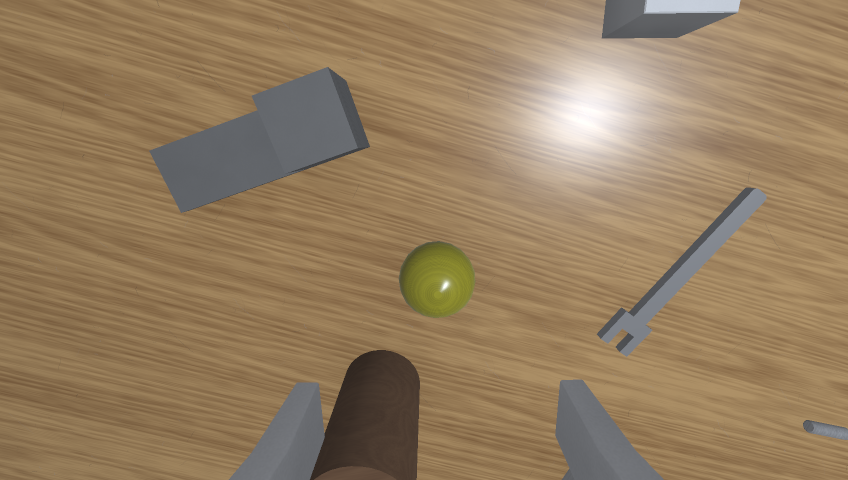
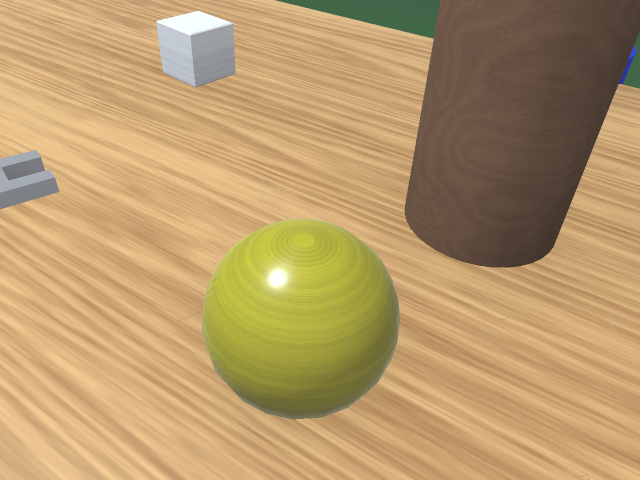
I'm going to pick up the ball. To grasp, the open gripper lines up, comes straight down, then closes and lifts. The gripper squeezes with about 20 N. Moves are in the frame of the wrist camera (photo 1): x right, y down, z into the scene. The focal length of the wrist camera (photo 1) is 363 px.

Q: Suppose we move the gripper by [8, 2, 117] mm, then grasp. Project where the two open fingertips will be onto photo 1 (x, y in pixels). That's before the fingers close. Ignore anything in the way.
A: [382, 332] and [505, 331]

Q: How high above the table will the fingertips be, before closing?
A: 56 mm

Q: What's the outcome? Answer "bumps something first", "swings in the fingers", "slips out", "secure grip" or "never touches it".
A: never touches it
